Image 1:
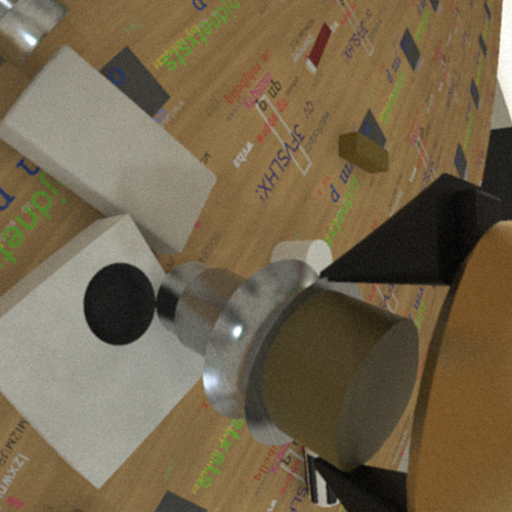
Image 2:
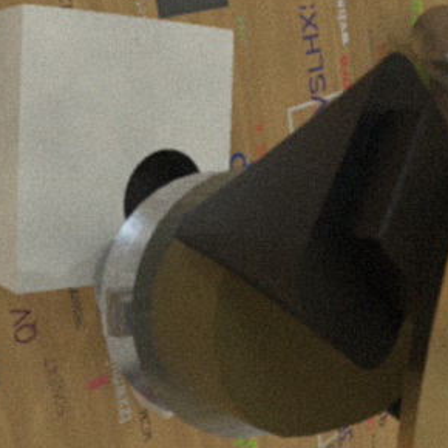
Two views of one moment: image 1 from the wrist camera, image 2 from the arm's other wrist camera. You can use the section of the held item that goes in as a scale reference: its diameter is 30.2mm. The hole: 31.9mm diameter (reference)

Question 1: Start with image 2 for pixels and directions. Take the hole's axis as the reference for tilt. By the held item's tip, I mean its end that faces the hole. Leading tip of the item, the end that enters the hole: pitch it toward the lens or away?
Toward the lens

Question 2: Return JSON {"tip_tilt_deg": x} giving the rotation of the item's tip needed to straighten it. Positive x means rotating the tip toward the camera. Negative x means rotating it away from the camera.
{"tip_tilt_deg": 16}

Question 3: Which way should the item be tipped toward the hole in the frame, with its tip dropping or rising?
rising

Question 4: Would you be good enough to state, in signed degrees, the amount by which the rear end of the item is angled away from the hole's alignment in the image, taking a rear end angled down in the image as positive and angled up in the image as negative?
-5°

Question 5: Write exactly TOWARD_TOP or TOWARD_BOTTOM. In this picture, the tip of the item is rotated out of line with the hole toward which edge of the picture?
TOWARD_BOTTOM

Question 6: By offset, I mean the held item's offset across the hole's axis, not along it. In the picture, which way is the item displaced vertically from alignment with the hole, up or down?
Down

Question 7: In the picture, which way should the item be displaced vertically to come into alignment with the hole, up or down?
Up

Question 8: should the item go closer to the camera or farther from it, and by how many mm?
farther from the camera, 6.7 mm

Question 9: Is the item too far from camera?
No

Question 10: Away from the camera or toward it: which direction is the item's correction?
Away from the camera.
